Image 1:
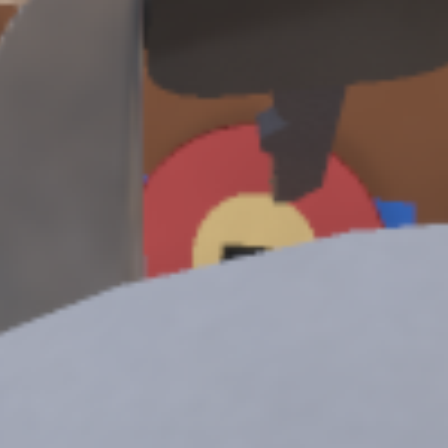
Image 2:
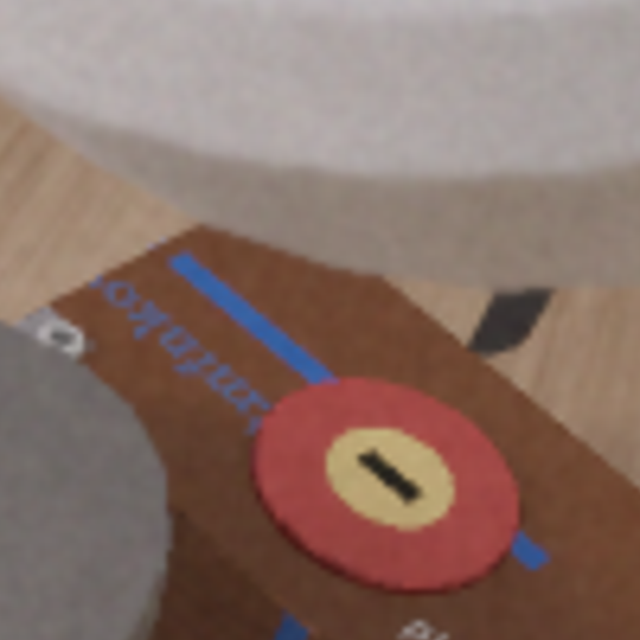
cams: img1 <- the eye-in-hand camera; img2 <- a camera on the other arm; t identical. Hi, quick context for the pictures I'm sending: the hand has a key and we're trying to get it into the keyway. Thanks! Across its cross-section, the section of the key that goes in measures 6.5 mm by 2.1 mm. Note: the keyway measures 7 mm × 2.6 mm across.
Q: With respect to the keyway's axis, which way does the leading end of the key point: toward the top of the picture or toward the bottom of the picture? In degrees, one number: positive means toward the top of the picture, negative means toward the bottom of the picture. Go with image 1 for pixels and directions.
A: -10
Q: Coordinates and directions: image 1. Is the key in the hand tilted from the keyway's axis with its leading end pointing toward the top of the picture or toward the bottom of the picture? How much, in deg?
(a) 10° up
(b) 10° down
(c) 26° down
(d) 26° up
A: b
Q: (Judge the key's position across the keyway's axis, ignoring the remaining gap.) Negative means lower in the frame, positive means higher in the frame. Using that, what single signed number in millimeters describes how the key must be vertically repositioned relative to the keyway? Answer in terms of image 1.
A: -3.4 mm
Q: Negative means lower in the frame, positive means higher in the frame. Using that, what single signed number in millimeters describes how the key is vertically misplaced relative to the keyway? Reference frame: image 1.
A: +3.4 mm
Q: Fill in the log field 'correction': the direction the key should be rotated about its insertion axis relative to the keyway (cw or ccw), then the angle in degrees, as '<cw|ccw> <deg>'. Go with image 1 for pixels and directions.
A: cw 12
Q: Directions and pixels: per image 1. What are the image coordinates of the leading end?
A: (281, 191)
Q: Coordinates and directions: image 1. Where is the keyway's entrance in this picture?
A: (256, 260)
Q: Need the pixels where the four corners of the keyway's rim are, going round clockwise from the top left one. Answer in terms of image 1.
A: (221, 243), (292, 250), (291, 277), (219, 270)
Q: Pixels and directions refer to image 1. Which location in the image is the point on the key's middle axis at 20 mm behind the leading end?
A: (299, 102)
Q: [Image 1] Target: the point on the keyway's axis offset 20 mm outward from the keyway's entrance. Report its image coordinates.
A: (269, 223)
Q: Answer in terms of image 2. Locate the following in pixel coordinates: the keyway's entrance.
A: (390, 476)
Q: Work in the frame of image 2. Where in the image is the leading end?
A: (479, 348)
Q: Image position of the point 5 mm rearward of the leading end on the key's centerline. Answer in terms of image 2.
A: (503, 306)
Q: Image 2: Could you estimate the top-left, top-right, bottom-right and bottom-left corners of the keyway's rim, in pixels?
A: (354, 459), (371, 448), (425, 494), (408, 505)
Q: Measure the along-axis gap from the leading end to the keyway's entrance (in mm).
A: 16.6 mm
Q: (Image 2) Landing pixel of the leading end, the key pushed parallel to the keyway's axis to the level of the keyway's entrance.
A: (421, 468)
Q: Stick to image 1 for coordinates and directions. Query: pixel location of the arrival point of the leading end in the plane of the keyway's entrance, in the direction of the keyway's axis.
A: (269, 224)
